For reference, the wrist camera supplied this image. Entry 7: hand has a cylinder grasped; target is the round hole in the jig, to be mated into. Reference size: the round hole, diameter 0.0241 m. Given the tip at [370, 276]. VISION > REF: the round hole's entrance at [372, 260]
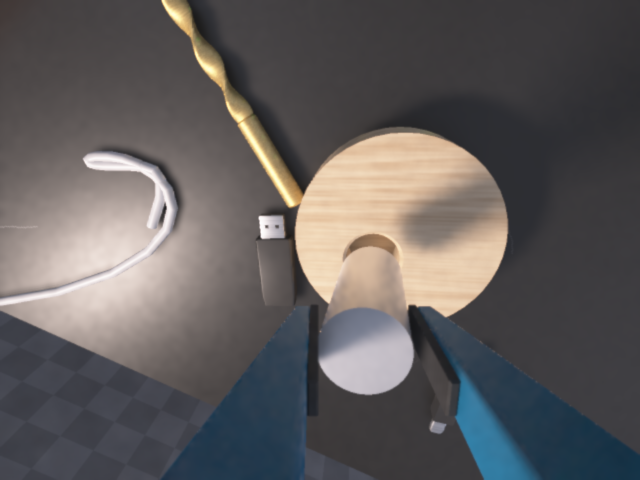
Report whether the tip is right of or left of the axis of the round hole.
Left
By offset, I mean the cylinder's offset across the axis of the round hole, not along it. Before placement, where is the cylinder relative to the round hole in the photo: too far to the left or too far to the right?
It's too far to the left.
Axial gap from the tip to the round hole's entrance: 23.6 mm
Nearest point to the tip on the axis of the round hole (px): [373, 285]
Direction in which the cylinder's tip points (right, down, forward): [0.16, -0.25, 0.96]
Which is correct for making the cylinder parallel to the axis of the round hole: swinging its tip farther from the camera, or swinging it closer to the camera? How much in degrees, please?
8° closer
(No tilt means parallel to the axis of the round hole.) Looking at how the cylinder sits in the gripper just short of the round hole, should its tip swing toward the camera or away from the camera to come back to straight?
Its tip should swing 8° toward the camera.
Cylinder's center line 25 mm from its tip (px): [368, 301]
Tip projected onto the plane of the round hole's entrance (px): [370, 251]
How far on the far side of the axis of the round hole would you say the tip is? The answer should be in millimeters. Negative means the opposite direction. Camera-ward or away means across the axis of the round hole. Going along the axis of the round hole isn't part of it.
-4.0
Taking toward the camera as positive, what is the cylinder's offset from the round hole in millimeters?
4.0 mm
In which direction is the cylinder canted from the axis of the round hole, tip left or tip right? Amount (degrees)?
2° right
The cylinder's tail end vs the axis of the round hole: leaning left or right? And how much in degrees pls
2° left
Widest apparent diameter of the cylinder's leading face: 61 px
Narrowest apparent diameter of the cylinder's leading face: 57 px
